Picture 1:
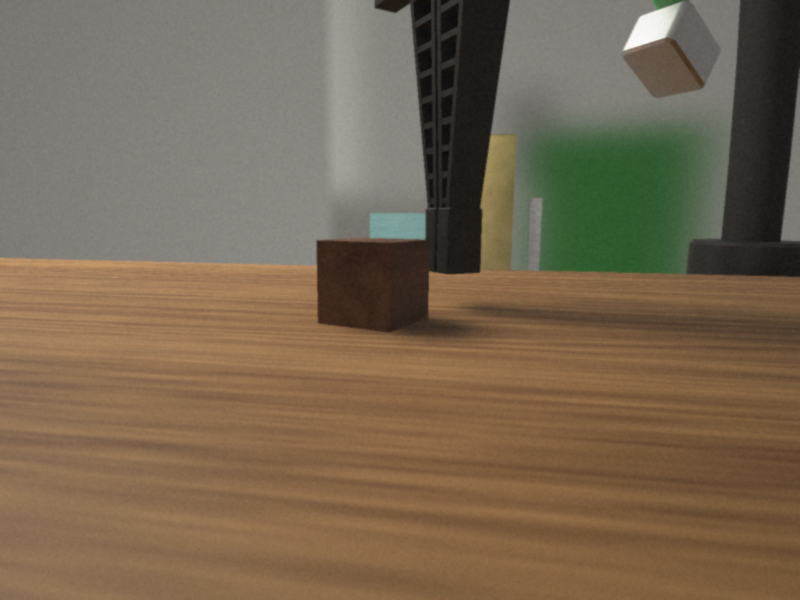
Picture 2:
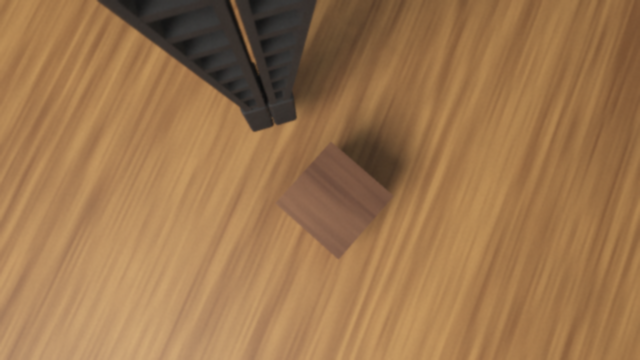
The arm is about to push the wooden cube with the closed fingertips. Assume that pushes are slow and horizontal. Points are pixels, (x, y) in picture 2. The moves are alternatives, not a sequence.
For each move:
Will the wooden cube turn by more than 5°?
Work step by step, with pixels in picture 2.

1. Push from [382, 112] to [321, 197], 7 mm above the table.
Center of mass: [333, 202]
Looking along the push, its line passes 5 mm right of the center of mass.
Pushing on the right turns it counterclockwise.
Answer: Yes

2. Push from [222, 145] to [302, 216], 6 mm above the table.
Center of mass: [333, 202]
Looking along the push, its line passes 12 mm right of the center of mass.
Pushing on the right turns it counterclockwise.
Answer: Yes

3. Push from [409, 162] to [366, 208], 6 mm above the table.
Center of mass: [333, 202]
Looking along the push, its line passes 11 mm left of the center of mass.
Pushing on the left turns it clockwise.
Answer: Yes
